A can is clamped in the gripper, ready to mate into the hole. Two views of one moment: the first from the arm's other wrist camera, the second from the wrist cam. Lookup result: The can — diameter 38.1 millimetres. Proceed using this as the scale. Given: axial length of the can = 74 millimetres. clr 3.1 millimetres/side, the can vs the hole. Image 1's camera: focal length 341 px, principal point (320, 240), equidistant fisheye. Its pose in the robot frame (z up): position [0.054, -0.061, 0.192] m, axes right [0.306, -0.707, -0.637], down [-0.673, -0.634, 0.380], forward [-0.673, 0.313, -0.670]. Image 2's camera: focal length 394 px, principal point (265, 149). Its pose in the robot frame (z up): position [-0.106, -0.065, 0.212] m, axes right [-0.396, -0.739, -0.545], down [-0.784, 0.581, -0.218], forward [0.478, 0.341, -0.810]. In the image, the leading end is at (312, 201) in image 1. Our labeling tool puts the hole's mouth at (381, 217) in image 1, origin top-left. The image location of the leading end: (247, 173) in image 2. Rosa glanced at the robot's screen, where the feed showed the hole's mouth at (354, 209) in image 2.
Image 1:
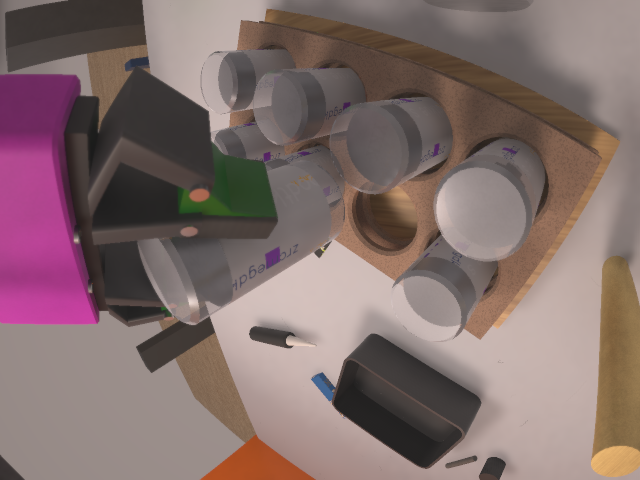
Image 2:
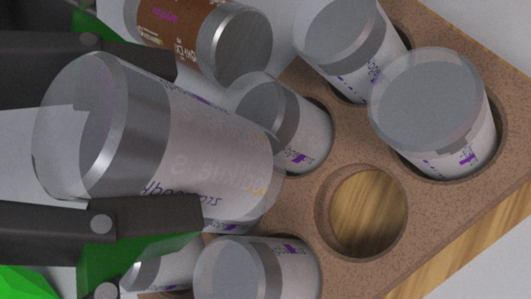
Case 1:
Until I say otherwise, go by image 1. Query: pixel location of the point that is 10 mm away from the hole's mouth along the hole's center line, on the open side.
(372, 223)
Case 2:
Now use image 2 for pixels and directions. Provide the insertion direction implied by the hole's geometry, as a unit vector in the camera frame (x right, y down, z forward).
[0.54, 0.22, 0.81]
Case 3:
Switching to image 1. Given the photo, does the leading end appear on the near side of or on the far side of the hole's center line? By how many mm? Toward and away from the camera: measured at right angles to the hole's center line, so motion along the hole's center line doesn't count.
11 mm to the near side
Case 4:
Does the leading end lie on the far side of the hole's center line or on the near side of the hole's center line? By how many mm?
11 mm to the near side
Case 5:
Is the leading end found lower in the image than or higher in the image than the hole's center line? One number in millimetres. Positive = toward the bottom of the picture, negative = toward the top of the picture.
-24
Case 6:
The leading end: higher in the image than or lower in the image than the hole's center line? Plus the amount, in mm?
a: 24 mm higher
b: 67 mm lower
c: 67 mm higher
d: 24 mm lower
a
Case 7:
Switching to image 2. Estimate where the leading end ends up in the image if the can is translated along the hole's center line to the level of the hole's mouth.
(307, 190)
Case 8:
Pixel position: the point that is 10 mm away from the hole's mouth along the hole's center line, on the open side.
(346, 206)
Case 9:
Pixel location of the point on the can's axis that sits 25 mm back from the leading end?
(204, 160)
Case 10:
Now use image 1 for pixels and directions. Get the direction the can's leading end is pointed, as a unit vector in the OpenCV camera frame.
[0.64, -0.38, 0.67]
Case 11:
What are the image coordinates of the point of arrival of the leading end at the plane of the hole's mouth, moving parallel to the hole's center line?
(374, 173)
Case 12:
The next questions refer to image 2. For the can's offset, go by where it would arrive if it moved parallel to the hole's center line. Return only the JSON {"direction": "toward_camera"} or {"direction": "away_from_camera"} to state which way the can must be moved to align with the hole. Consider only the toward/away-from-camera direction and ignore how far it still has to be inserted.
{"direction": "toward_camera"}
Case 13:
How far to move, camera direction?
26 mm toward the camera.
